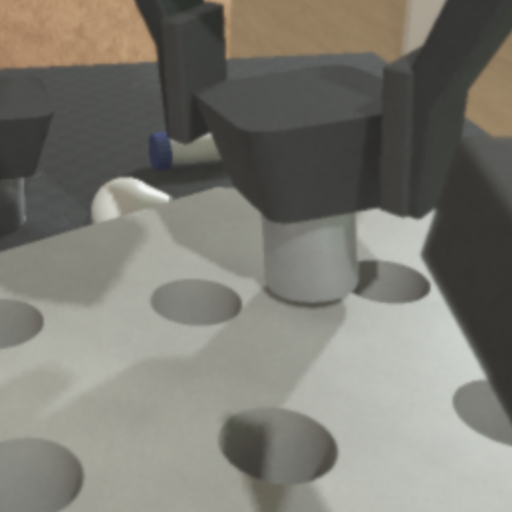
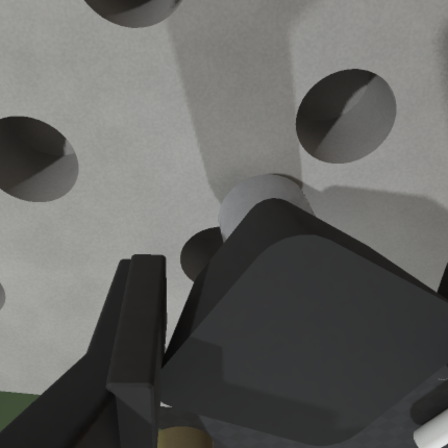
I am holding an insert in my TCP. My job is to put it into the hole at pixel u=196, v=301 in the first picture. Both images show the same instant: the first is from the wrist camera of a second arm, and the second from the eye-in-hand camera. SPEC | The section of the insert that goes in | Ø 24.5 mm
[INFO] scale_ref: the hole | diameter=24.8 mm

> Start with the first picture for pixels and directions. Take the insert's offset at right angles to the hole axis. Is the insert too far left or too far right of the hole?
right

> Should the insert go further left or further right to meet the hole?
left

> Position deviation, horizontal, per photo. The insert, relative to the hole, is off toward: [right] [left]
Right

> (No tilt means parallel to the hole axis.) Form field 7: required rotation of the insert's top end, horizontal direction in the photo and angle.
Right, 6°

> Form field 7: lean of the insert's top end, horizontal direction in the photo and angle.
Left, 6°

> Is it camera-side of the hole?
No.

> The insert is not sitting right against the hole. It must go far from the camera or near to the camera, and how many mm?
Near to the camera, by 9.8 mm.

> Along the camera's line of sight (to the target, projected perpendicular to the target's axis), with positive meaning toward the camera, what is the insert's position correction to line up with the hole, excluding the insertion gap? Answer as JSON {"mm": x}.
{"mm": 9.8}

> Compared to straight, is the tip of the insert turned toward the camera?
Yes

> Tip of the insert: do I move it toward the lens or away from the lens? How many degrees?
Away from the lens, 3°
